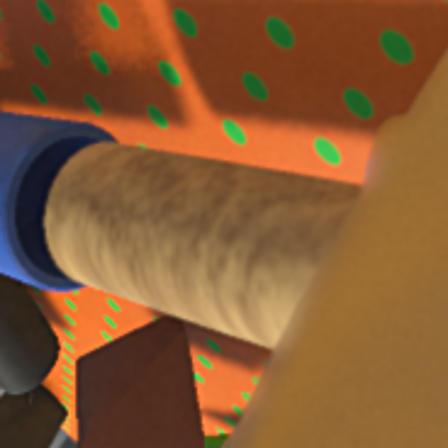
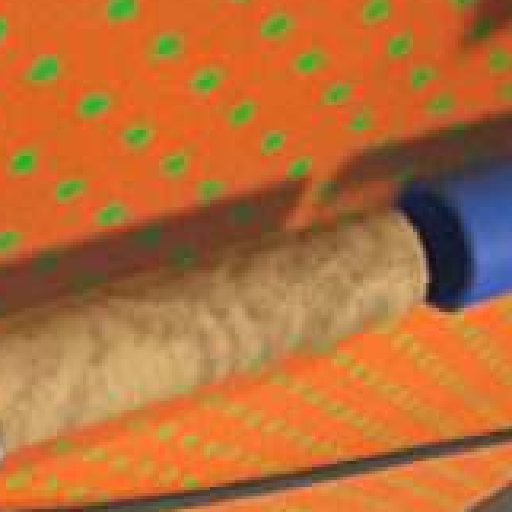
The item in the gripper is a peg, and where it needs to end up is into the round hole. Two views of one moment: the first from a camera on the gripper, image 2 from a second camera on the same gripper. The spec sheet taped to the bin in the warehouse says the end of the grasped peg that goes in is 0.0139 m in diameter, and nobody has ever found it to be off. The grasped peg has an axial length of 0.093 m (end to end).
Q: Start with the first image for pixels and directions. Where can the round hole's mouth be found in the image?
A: x=73, y=207
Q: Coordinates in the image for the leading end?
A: x=103, y=214
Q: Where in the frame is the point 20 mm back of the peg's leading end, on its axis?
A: x=226, y=245
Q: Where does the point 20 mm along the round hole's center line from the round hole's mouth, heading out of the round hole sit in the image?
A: x=184, y=235
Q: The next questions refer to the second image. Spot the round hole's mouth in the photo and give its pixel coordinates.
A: x=430, y=246
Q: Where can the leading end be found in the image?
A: x=391, y=258
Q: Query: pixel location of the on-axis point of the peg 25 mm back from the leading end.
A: x=218, y=315
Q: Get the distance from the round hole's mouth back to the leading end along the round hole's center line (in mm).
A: 6
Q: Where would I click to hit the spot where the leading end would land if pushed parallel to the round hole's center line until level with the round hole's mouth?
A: x=430, y=246
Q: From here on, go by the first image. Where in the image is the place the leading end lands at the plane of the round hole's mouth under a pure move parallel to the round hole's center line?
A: x=73, y=206
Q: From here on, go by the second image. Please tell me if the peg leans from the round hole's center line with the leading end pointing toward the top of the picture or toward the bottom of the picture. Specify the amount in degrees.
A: 0 degrees
